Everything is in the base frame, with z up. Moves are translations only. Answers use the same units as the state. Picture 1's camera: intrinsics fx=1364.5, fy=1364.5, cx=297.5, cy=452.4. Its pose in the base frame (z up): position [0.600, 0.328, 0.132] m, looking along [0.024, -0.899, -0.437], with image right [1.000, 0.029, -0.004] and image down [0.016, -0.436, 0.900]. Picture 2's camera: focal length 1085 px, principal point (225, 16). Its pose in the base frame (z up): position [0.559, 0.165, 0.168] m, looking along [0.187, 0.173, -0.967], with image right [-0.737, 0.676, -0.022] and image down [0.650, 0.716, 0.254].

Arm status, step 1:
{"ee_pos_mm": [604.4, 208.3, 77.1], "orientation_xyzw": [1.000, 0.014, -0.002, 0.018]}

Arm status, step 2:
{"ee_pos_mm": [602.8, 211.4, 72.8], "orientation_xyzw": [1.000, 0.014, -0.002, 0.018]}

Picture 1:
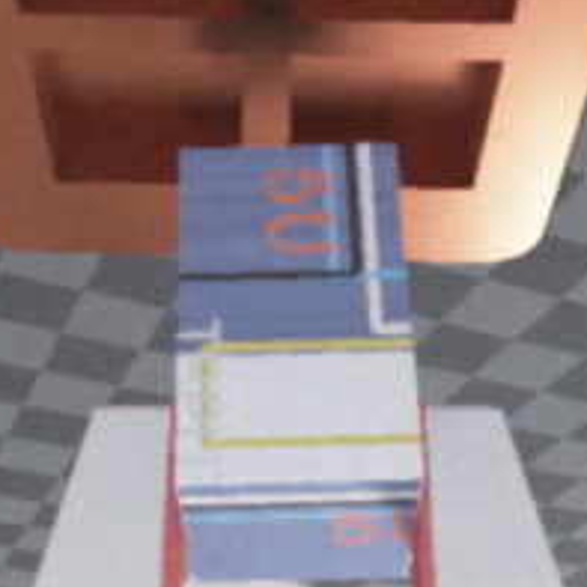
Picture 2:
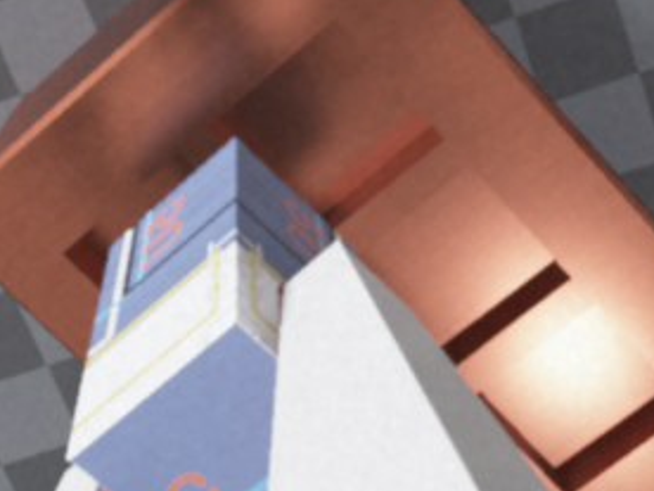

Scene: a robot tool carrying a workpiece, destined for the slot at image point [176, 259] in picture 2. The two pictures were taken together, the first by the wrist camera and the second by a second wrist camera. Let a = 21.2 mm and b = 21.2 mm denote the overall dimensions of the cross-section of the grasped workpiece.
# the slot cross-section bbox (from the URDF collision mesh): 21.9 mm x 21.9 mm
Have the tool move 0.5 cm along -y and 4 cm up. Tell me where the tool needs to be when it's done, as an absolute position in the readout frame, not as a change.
[602.8, 206.4, 112.8]
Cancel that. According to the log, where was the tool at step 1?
[604.4, 208.3, 77.1]
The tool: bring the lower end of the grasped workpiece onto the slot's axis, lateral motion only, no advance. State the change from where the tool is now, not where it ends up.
[10.9, 0.2, 0.0]
